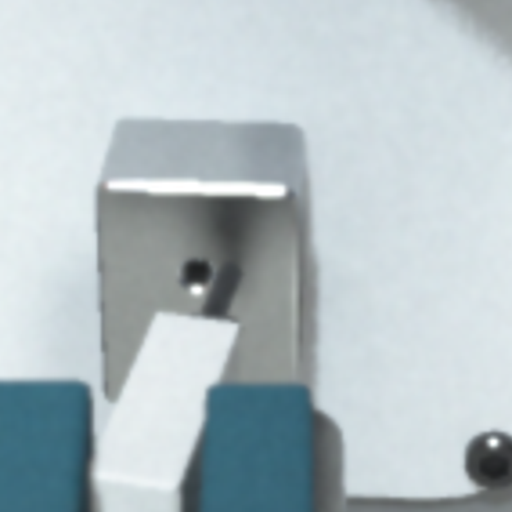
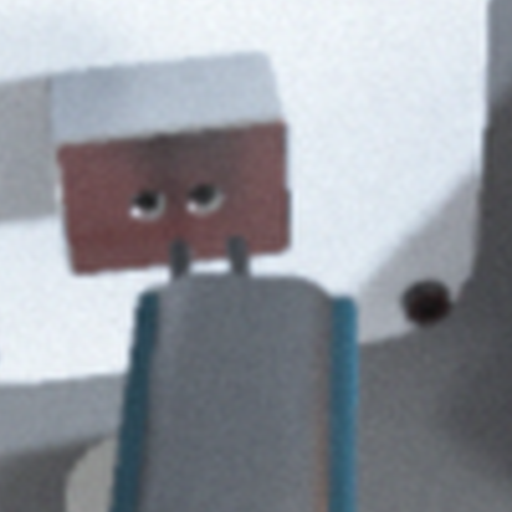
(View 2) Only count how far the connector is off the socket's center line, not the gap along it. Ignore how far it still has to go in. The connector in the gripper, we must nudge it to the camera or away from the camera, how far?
To the camera, 3.1 mm.
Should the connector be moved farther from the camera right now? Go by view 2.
No
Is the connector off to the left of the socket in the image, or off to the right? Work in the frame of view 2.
It's off to the right.
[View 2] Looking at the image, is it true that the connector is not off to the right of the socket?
No
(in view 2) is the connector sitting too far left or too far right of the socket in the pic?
too far right
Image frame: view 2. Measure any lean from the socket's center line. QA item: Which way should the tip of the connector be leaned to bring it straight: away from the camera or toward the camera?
The tip should be leaned 8° toward the camera.
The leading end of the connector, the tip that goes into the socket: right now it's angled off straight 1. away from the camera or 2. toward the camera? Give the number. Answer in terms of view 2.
1
